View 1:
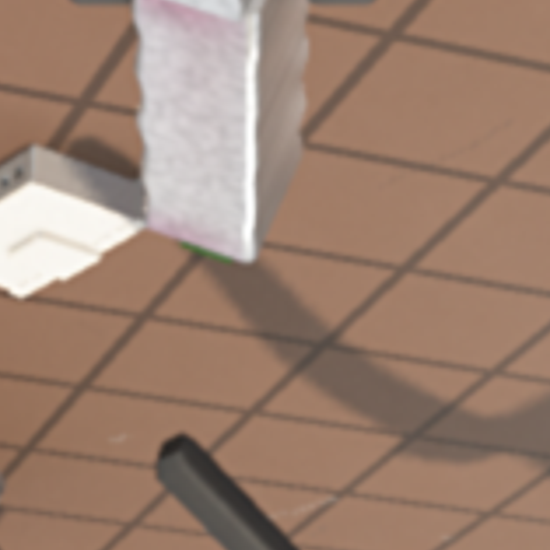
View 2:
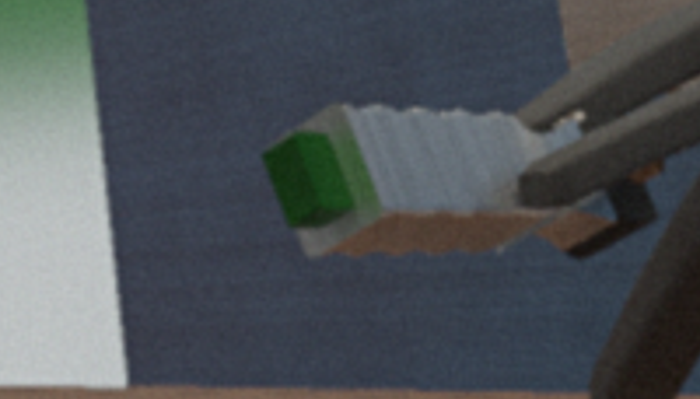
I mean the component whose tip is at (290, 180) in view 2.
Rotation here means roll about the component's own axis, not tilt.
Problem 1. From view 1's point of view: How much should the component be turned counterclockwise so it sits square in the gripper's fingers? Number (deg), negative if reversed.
22

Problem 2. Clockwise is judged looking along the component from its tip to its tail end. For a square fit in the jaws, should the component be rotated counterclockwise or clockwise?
Clockwise
